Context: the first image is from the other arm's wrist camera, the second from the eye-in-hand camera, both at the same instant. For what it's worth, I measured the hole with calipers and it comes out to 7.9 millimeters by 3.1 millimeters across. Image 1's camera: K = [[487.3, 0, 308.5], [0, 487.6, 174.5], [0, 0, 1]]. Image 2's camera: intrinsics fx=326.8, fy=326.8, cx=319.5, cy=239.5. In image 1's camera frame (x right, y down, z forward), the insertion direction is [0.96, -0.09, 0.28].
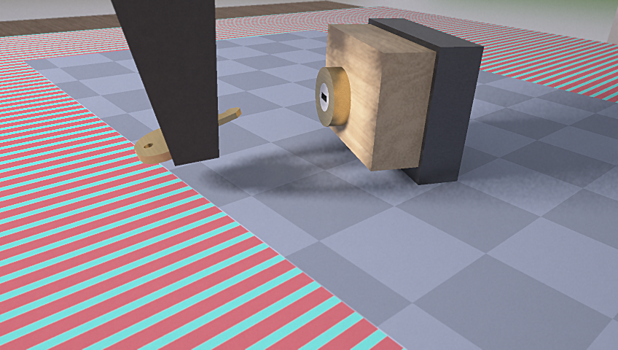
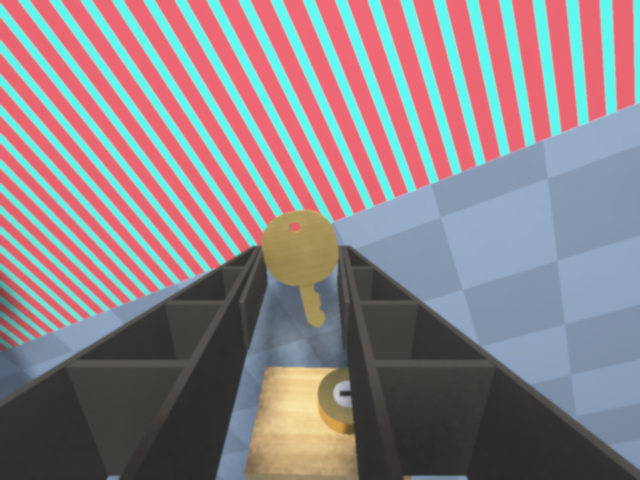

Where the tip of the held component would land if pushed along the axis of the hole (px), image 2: (319, 393)
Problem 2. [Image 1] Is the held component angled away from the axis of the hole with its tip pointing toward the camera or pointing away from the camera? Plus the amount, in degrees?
Away, 7°
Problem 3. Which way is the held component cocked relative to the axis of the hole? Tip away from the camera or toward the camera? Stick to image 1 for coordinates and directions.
Away
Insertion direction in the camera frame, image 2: [0.00, 0.87, 0.50]
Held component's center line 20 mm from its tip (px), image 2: (307, 278)
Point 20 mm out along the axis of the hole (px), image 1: (283, 99)
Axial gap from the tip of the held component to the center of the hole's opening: 42 mm
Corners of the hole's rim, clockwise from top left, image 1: (321, 91), (327, 96), (326, 102), (321, 97)
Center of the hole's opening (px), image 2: (348, 393)
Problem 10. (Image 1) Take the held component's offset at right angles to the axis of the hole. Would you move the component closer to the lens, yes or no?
No
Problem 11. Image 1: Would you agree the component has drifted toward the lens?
Yes
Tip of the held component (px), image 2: (318, 325)
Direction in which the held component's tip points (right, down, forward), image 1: [0.84, -0.43, 0.32]
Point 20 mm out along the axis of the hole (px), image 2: (349, 364)
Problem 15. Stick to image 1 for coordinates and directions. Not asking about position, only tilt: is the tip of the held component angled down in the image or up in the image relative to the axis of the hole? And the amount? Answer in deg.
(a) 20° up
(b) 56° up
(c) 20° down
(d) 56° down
a
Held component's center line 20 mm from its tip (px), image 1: (196, 129)
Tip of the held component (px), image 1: (239, 110)
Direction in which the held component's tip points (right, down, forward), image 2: [0.21, 0.95, 0.22]
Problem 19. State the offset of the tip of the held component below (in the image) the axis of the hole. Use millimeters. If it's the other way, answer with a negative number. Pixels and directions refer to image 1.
+4
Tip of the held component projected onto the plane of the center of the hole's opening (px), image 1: (333, 105)
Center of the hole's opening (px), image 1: (324, 97)
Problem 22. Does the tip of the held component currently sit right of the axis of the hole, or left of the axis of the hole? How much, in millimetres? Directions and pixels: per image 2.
Left, 13 mm
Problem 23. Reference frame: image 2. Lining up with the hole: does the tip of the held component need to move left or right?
Right
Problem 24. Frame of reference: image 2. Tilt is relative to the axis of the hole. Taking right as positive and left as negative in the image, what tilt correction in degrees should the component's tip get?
-13°
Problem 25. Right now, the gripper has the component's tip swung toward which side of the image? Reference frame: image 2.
Right
